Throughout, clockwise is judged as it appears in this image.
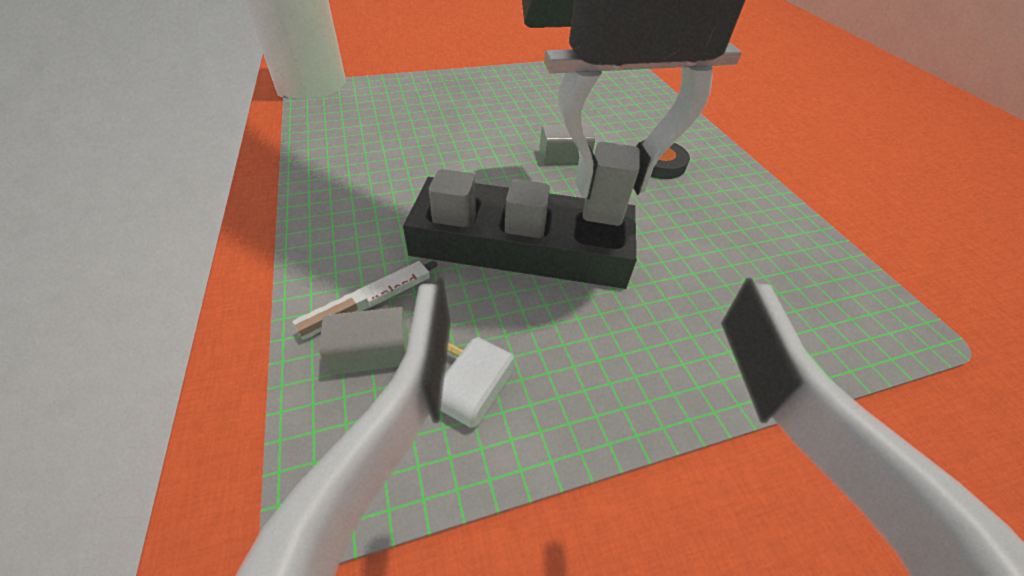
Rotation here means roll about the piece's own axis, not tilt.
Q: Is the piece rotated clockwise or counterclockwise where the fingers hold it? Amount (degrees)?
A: 22° clockwise

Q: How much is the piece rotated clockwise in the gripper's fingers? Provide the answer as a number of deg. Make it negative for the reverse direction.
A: +22
